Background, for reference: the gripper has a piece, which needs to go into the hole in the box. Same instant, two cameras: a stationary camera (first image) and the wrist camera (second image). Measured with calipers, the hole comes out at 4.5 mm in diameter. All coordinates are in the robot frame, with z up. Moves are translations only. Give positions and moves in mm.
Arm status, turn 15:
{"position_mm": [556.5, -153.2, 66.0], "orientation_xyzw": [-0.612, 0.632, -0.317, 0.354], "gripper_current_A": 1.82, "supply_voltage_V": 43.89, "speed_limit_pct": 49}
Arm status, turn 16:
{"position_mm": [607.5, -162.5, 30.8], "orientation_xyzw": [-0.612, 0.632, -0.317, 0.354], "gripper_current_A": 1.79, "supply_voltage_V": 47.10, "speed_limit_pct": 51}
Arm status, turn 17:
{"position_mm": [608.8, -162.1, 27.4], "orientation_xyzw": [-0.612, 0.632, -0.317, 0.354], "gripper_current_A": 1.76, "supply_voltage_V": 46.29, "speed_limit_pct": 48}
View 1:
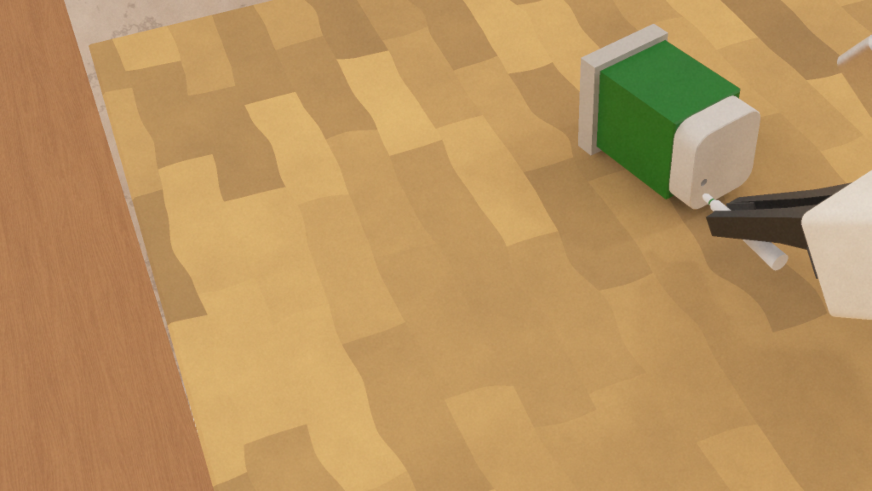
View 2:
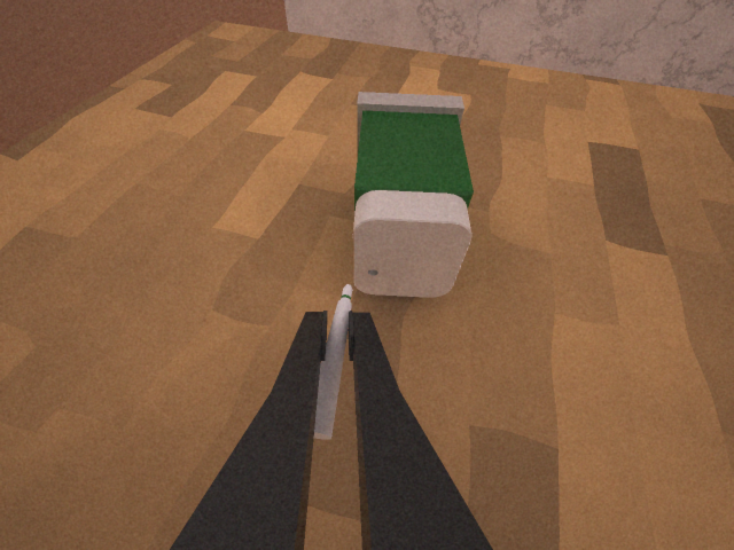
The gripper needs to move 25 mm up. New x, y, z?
[608.8, -162.1, 52.4]
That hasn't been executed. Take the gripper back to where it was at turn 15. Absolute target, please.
[556.5, -153.2, 66.0]
